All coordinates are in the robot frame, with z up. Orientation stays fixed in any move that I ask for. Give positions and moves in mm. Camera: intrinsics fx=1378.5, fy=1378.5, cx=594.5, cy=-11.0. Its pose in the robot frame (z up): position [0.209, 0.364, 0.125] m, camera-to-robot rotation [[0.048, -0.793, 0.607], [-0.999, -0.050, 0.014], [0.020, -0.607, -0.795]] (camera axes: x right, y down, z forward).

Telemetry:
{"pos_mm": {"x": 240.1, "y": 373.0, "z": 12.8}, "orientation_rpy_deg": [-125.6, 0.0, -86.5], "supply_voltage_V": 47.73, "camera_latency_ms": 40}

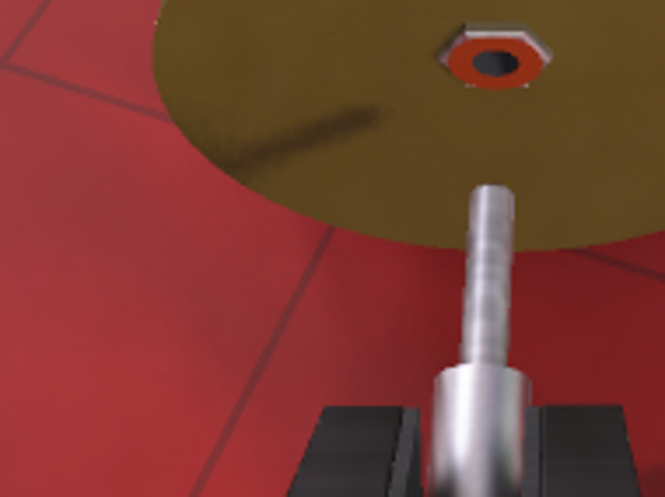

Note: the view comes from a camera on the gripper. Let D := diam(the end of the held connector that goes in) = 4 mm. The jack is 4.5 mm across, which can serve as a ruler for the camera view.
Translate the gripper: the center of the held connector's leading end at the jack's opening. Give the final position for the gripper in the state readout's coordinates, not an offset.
{"x": 252.3, "y": 373.8, "z": 15.3}
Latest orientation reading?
[-125.6, 0.0, -86.5]
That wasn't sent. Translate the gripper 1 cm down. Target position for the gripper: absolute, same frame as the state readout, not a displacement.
{"x": 240.1, "y": 373.0, "z": 2.8}
